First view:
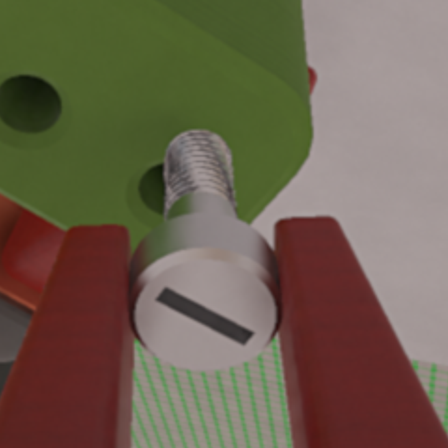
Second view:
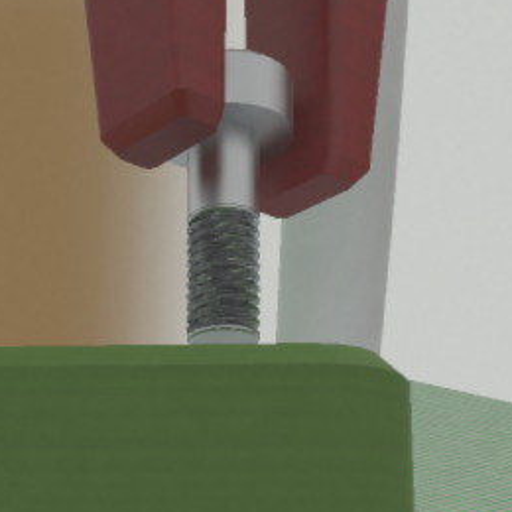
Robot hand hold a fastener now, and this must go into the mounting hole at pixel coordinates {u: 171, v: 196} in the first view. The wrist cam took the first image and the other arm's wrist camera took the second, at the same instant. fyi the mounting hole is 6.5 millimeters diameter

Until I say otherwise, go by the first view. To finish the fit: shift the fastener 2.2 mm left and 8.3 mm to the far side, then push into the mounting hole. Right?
Not yet. Tilt the fastener's back end 3° left and 3° to the far side, pivoting on its tip. Then make that move, and slide it straight in.
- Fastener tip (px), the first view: [197, 156]
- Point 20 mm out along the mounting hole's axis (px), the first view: [157, 338]
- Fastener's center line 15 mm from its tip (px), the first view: [202, 255]
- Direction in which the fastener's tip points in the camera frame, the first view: [0.04, -0.48, 0.87]
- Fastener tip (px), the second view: [223, 341]
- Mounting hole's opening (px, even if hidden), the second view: [269, 377]
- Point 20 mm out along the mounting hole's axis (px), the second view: [263, 115]
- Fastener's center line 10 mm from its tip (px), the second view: [223, 224]
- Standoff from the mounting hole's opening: 5.0 mm
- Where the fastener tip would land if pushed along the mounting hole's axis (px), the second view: [224, 402]
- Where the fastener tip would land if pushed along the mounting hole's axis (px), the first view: [199, 126]
